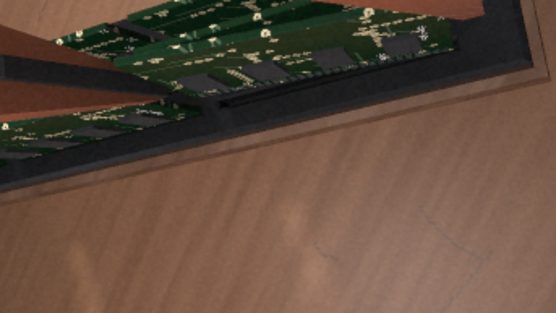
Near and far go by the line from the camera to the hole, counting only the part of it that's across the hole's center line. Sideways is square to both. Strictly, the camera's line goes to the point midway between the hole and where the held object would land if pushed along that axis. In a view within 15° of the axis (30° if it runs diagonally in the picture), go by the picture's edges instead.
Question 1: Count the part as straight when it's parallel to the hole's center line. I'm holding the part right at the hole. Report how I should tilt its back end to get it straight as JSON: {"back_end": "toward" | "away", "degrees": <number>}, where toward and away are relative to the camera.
{"back_end": "away", "degrees": 7}
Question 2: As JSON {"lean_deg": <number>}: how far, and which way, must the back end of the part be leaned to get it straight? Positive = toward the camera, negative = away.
{"lean_deg": -7}
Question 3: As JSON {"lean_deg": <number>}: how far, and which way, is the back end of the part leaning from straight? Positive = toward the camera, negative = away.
{"lean_deg": 7}
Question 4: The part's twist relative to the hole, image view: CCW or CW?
CW
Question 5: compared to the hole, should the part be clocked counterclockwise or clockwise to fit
counterclockwise
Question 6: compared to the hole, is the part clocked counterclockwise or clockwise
clockwise
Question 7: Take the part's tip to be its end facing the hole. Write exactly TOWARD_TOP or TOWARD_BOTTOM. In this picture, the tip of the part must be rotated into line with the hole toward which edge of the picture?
TOWARD_TOP
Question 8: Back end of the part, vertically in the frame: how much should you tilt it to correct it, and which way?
5°, down
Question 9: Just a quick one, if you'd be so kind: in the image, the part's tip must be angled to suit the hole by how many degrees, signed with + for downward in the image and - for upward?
-5°
